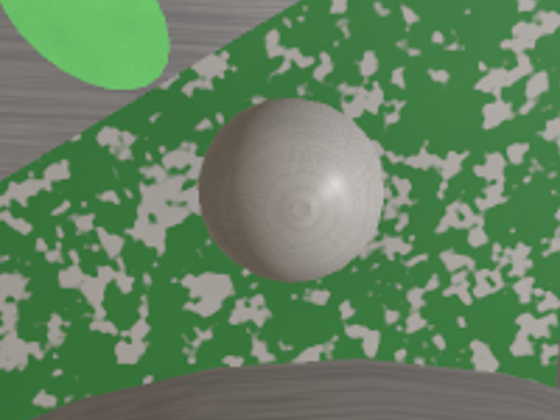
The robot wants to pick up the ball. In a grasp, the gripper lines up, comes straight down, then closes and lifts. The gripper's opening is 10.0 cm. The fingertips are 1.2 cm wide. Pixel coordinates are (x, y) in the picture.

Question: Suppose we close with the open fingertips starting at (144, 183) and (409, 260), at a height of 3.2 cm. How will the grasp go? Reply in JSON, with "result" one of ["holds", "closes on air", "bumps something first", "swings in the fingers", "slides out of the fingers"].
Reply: {"result": "holds"}
